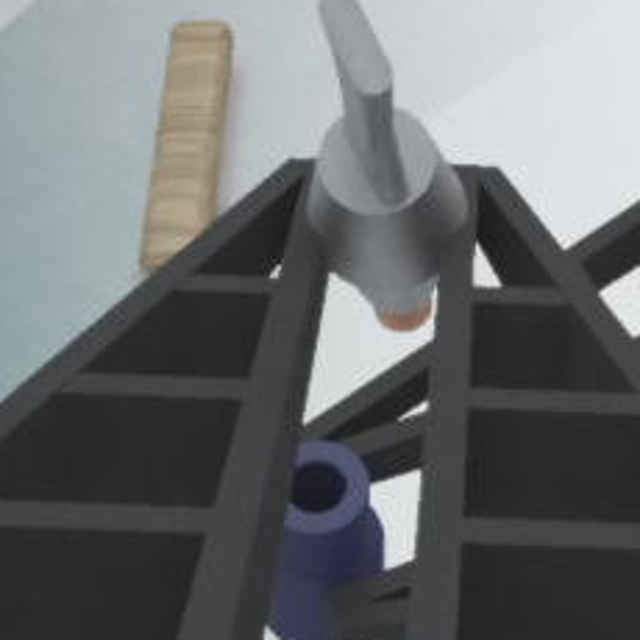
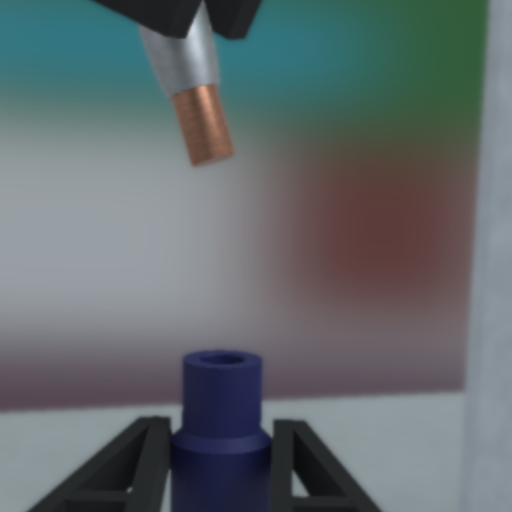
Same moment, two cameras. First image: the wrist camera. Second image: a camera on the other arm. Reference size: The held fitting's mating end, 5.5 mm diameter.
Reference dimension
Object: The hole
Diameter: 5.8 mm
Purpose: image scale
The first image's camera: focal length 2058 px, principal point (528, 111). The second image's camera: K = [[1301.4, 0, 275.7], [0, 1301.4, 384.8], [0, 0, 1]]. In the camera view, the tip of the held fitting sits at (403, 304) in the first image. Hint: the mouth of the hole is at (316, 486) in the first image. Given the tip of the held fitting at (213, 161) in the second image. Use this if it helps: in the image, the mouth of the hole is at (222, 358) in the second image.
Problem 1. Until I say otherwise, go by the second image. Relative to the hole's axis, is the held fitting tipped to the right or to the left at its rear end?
Left
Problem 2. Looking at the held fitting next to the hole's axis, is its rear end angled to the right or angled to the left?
Left
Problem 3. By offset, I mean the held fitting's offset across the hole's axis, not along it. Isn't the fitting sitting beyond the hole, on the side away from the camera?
No
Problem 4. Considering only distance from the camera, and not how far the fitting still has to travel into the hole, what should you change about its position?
Move it farther from the camera
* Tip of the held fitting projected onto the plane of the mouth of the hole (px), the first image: (403, 459)
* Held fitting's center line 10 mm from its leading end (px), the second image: (190, 79)
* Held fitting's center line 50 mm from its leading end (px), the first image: (367, 109)
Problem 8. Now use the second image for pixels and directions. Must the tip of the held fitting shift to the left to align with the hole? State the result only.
No
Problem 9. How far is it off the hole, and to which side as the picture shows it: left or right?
1.4 mm to the left
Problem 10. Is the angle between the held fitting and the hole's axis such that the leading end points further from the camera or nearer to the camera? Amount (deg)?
Nearer, 12.4 deg
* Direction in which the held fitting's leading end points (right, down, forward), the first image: [-0.01, 0.36, 0.93]
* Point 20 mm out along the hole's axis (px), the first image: (308, 372)
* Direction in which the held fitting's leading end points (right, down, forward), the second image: [0.28, 0.96, 0.05]
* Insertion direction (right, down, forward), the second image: [-0.02, 0.97, 0.25]
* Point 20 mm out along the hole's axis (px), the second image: (224, 205)
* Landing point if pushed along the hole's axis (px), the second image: (211, 375)
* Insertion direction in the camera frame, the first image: [-0.04, 0.66, 0.75]
